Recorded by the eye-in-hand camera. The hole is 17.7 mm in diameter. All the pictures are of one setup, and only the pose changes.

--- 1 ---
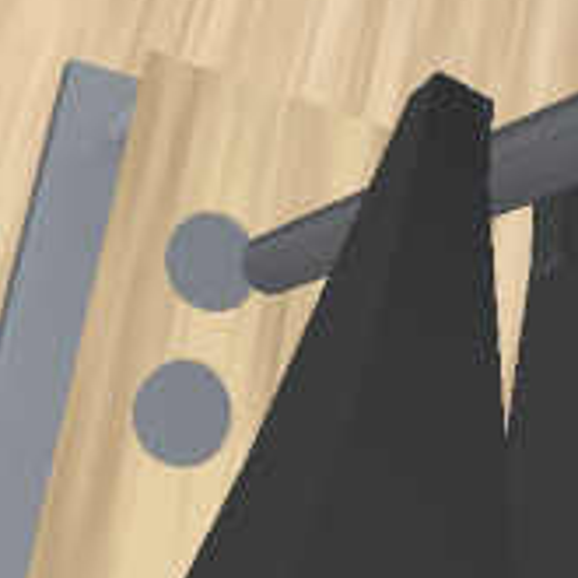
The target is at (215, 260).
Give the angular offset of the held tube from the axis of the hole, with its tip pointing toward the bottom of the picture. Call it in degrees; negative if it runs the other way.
0
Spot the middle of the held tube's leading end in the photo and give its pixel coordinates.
(270, 264)
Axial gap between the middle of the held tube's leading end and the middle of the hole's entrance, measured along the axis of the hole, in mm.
19.2 mm

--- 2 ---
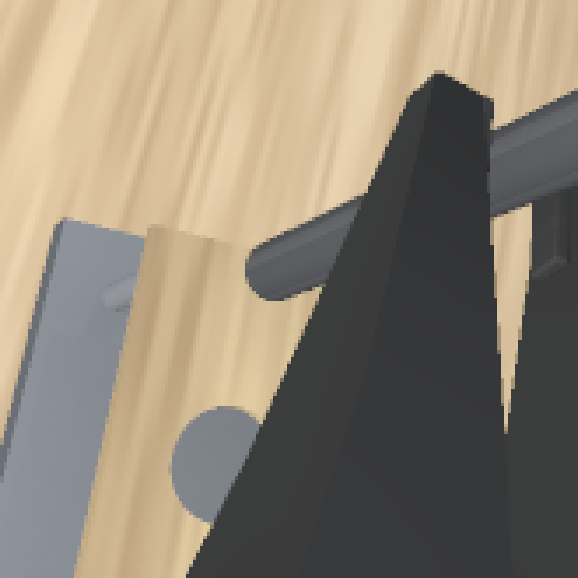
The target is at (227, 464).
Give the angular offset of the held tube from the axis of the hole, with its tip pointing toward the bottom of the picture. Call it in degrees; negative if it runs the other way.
1
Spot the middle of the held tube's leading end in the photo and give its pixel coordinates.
(274, 271)
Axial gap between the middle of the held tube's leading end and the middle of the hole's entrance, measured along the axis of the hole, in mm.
2.2 mm

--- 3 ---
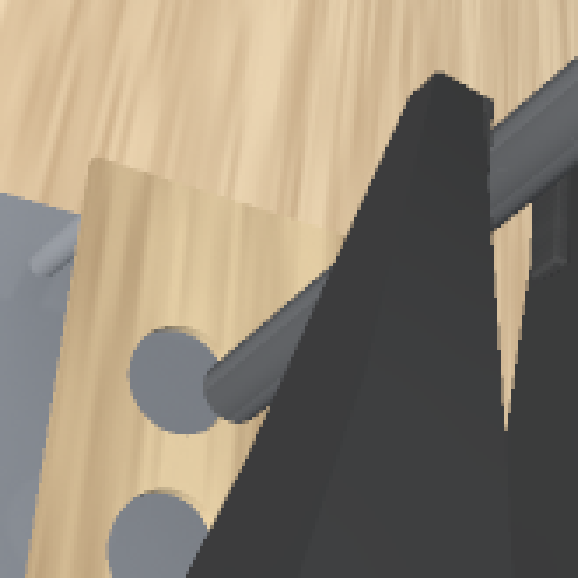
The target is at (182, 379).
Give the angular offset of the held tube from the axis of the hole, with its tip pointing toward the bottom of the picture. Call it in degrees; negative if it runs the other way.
6
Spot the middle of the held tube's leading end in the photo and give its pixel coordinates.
(233, 391)
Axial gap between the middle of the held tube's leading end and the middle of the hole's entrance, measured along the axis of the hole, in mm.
11.7 mm
